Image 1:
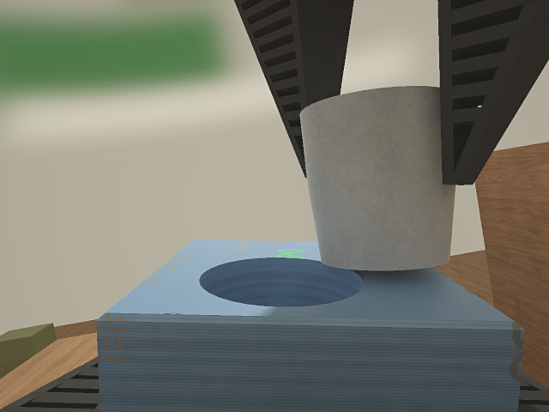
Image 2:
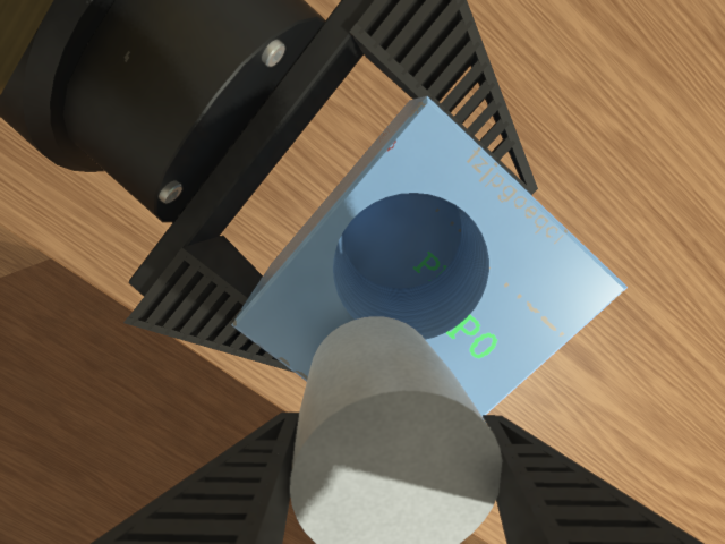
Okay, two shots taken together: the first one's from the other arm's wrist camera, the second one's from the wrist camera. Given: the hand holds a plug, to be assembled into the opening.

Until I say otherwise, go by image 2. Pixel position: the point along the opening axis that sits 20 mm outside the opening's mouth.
(420, 309)
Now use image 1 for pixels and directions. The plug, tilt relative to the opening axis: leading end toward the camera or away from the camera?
toward
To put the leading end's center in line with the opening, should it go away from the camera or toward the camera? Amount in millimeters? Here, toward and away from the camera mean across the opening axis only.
toward, 11.9 mm
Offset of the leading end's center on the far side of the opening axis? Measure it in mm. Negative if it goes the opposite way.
11.9
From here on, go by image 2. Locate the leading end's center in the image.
(372, 374)
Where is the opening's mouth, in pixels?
(410, 270)
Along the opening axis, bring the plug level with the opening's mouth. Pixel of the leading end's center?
(372, 370)
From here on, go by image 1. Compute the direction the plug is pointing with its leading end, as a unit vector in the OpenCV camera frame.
[0.06, 1.00, 0.01]
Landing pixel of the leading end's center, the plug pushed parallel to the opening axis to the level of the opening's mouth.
(382, 266)
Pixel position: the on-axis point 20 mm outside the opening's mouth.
(282, 172)
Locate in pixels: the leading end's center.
(382, 258)
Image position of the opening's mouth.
(281, 276)
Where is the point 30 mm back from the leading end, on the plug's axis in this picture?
(374, 118)
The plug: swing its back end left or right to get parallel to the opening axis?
right
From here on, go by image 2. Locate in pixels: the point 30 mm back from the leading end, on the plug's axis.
(396, 475)
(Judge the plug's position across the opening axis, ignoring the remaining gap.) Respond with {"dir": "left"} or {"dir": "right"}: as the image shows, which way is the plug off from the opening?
{"dir": "left"}
